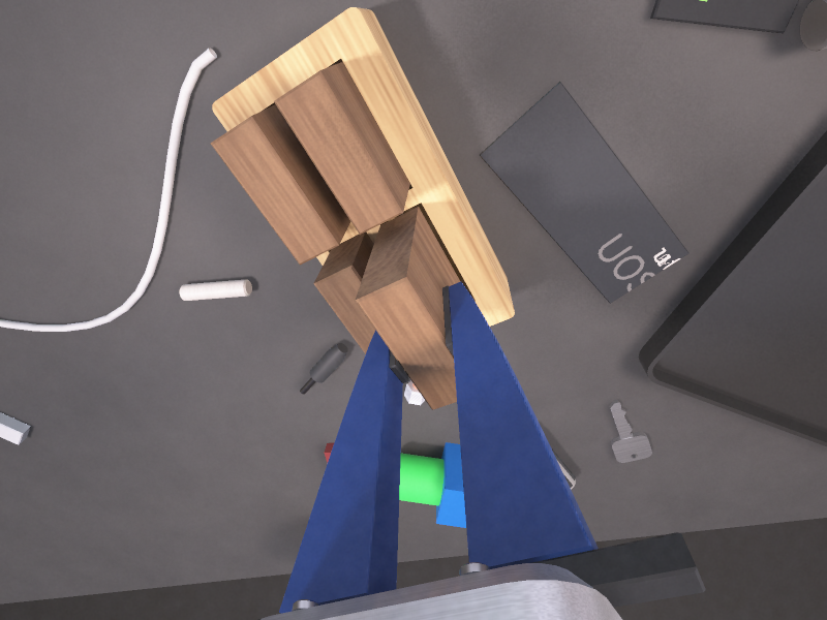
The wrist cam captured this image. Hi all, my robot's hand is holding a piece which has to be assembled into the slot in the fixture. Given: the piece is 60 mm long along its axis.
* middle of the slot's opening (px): [429, 263]
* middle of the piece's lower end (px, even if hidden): [428, 264]
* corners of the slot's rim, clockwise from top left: [379, 223], [421, 202], [475, 301], [436, 317]
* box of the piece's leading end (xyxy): [383, 208, 469, 313]
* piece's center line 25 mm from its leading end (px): [425, 294]
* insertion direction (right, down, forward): [0.08, -0.52, 0.85]
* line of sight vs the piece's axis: 27 degrees
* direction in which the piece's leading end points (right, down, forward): [0.08, -0.52, 0.85]
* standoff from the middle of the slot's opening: 2.2 mm
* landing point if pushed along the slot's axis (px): [428, 262]
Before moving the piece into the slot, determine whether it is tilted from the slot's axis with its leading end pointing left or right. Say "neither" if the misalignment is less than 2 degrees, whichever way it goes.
neither
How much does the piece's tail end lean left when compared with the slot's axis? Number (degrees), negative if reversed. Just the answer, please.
0
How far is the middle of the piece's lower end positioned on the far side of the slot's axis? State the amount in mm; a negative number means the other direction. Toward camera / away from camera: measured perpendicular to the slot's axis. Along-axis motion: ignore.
-0.8
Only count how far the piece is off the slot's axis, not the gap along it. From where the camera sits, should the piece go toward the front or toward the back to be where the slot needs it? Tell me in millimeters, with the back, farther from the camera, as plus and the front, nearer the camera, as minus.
+0.8 mm
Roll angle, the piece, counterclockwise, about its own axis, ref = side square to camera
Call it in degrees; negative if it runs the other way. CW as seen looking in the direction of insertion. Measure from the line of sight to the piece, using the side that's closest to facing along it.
+32
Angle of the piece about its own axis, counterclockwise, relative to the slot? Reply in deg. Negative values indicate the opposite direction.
0
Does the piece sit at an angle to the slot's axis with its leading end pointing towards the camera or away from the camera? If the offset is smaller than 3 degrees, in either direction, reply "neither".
neither
